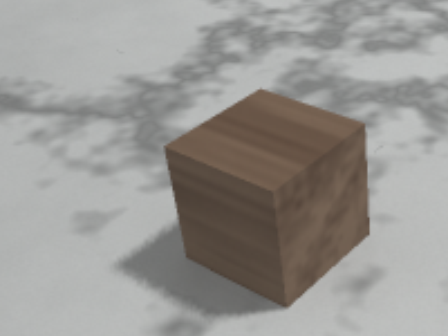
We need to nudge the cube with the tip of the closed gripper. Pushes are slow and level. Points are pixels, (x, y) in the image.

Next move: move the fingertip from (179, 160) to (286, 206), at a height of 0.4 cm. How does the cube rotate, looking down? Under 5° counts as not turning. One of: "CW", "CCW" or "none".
CW
